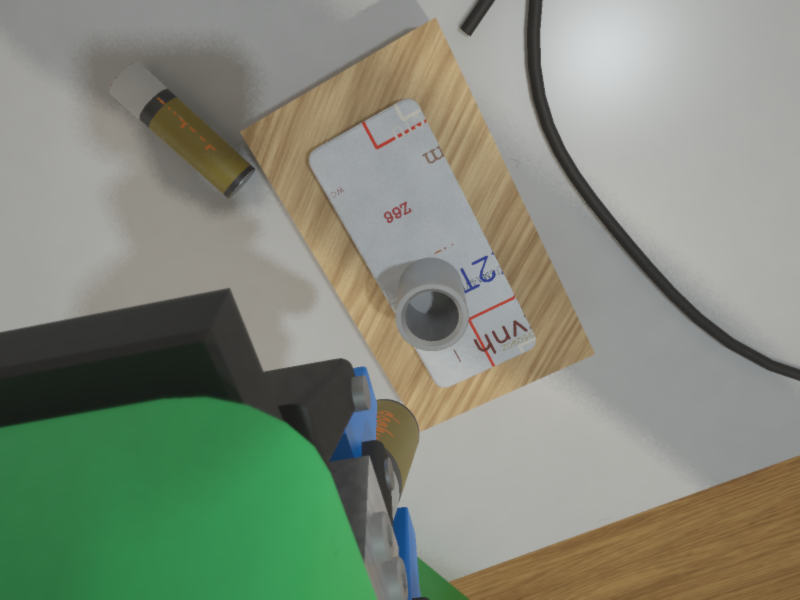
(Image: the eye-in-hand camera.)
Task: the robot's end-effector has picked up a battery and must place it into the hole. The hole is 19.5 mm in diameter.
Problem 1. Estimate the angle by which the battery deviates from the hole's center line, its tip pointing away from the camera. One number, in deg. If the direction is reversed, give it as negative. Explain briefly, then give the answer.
Tip at (385, 433)
10 mm back along its center line: (379, 442)
If it were straight, that would be at (382, 455)
The difference has a component of 11.9 px towards the camera
At about 3.46 px/mm, that's 11.9 / 3.46 = 3.4 mm
Its rear end leans asin(3.4 / 10) = 20° that way, so its tip points away from the camera
Final answer: 20
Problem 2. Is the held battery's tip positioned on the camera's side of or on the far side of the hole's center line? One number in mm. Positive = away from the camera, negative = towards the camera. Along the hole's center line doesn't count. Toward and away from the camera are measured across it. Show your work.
Tip at (385, 433), hole at (432, 318)
Gap along the axis ≈ 64.4 mm
Pushed straight in, it lands at (394, 335)
Its miss has a component of 17.8 px away from the camera
Scale that way ≈ 2.55 px/mm
Offset = 17.8 / 2.55 = 7.0 mm
Final answer: 7.0
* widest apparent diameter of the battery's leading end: 70 px
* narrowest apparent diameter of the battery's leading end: 68 px
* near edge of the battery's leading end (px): (386, 398)
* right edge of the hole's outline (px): (459, 318)
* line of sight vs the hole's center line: 22 deg
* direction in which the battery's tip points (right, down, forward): [0.11, 0.01, 0.99]
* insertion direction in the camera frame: [0.03, -0.33, 0.94]
